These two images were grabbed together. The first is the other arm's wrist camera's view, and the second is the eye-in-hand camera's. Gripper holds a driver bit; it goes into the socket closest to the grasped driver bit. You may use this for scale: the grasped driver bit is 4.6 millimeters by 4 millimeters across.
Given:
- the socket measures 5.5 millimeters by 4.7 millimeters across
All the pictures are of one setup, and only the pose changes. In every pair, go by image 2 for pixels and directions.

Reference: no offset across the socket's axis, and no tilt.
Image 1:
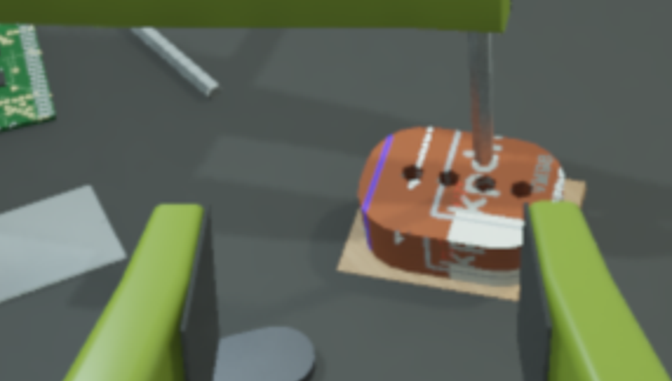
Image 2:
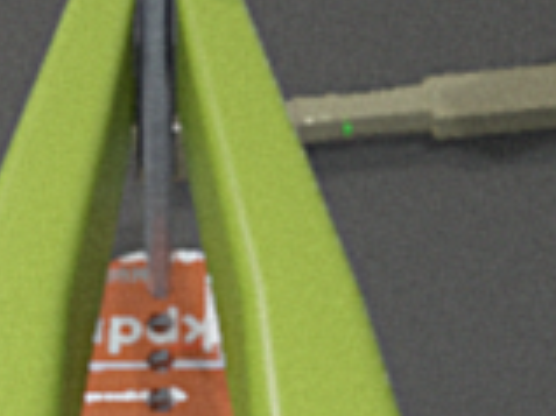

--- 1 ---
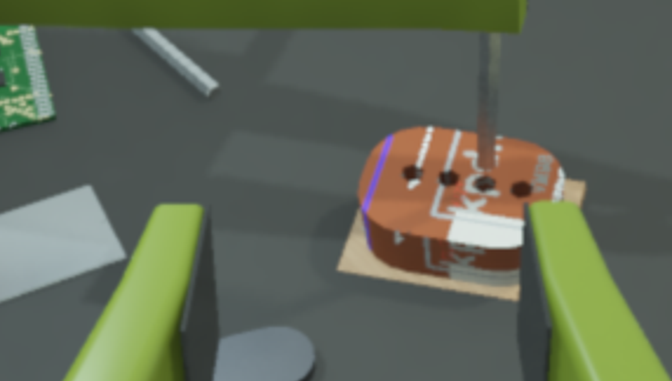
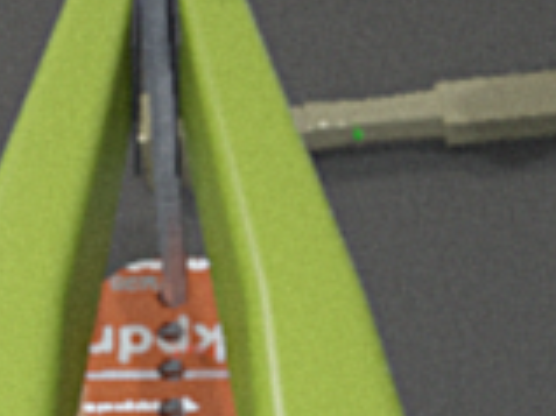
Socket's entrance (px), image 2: (171, 332)
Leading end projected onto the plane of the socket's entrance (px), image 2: (177, 329)
